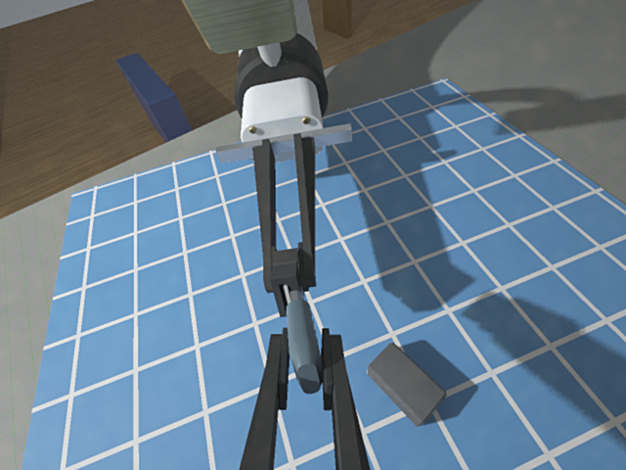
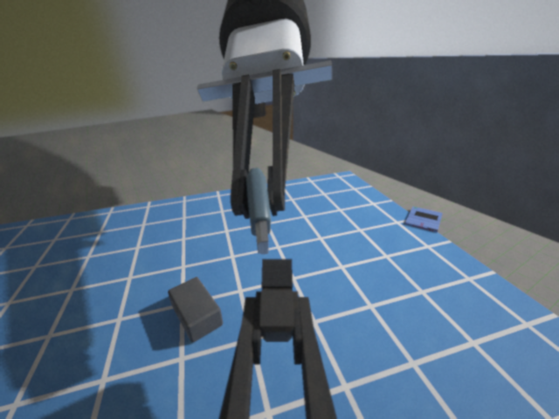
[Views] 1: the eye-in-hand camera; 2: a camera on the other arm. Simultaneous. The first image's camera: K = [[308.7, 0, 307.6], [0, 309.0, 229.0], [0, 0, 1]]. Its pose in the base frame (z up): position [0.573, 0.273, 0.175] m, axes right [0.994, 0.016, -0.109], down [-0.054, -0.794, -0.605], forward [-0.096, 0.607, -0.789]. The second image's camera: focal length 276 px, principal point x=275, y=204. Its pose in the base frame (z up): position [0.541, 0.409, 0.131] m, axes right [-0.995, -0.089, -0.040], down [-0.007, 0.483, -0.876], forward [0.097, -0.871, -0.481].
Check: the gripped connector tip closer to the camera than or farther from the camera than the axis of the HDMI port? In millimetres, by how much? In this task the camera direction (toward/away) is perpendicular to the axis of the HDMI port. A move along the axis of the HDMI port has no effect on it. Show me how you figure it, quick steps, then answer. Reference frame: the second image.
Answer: The second image: leading end at x=262, y=248, HDMI port at x=276, y=270
The first image: leading end at x=299, y=305, HDMI port at x=287, y=297
Let g be the gap along the axis, d the offset away from the second image's camera, and s the offset to the right in the second image
s ≈ -5.6 mm
In the second image it looks 8.3 mm out along the axis: 0.92 g - 0.38 d - 0.01 s = 8.3
In the first image it looks 2.5 mm out along the axis: 0.64 g + 0.74 d + 0.22 s = 2.5
Solving: g = 8.1 mm, d = -2.0 mm
Answer: closer, 2.0 mm
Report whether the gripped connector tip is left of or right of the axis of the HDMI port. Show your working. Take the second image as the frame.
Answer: Leading end at x=262, y=248, HDMI port at x=276, y=270
Gap along the axis ≈ 8.1 mm
Pushed straight in, it lands at x=262, y=267
Its miss has a component of 14.5 px left
Scale that way ≈ 2.6 px/mm
Offset = 14.5 / 2.6 = 5.6 mm
Answer: left
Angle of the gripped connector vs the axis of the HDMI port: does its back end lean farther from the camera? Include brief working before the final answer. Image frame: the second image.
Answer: Leading end at x=262, y=248
30 mm back along its center line: x=256, y=186
If it were straight, that would be at x=264, y=190
The difference has a component of 4.3 px closer to the camera
At about 1.39 px/mm, that's 4.3 / 1.39 = 3.1 mm
Its back end leans asin(3.1 / 30) = 6° that way, so its leading end points farther from the camera
Answer: no
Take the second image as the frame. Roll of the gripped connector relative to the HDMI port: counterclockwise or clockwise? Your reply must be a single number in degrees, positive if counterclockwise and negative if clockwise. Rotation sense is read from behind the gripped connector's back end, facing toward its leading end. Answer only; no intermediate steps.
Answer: 1
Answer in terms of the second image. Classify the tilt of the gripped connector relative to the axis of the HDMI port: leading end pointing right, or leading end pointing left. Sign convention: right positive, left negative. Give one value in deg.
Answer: 7
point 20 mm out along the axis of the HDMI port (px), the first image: x=284, y=334
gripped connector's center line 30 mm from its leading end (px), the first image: x=306, y=362
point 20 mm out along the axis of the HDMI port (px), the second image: x=276, y=225
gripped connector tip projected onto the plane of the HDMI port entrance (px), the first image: x=299, y=292
